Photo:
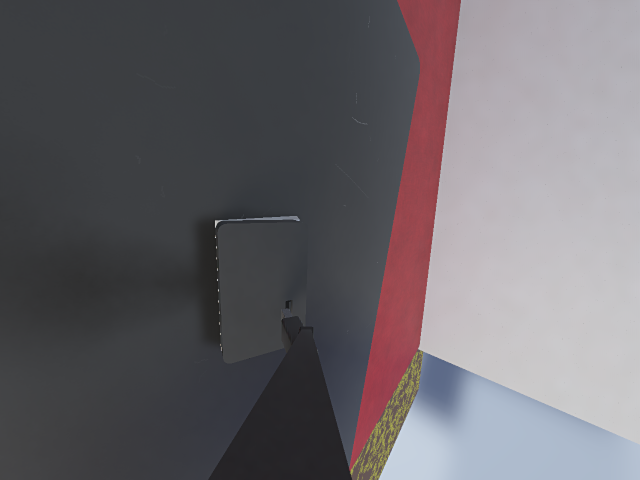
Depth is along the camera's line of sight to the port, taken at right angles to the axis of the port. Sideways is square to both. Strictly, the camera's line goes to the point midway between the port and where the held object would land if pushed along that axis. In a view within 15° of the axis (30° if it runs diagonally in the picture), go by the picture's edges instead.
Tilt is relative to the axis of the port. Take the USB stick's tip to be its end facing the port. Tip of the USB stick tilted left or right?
Right
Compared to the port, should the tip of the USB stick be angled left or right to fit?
Left.
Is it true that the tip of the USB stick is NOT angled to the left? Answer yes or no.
yes
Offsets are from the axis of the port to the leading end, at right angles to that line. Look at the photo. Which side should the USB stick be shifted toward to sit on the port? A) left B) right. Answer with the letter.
B
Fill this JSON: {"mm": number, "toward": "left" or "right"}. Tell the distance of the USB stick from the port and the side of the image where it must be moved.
{"mm": 5.0, "toward": "right"}
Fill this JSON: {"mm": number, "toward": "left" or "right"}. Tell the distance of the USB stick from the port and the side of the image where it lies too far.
{"mm": 5.0, "toward": "left"}
